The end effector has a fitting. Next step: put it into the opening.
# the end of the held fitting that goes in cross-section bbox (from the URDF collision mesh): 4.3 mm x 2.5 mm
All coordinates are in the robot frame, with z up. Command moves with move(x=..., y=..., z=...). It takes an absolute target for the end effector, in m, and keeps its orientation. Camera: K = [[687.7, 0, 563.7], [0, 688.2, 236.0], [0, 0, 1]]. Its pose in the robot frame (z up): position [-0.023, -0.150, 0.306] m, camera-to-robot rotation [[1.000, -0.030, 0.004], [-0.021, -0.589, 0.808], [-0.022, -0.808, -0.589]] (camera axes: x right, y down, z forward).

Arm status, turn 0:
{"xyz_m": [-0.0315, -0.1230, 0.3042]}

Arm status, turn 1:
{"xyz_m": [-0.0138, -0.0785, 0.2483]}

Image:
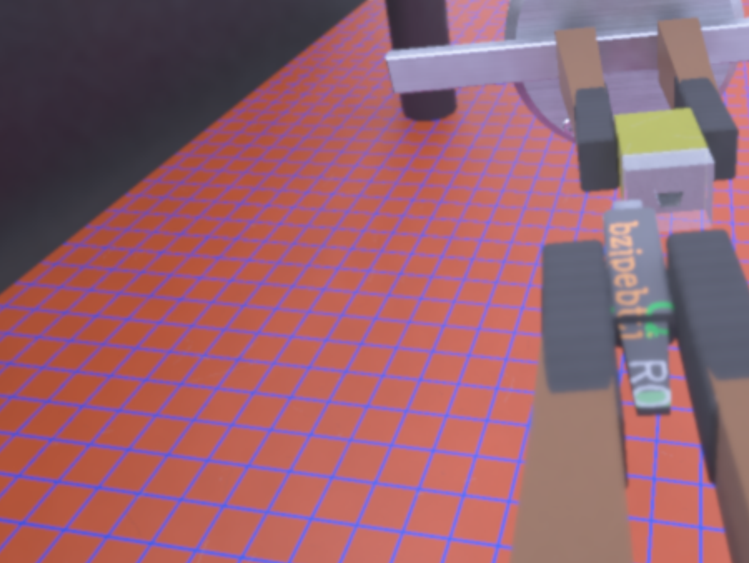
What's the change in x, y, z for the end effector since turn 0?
[0.0177, 0.0445, -0.0559]

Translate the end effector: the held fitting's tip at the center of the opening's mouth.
move(x=-0.0049, y=-0.0668, z=0.2416)
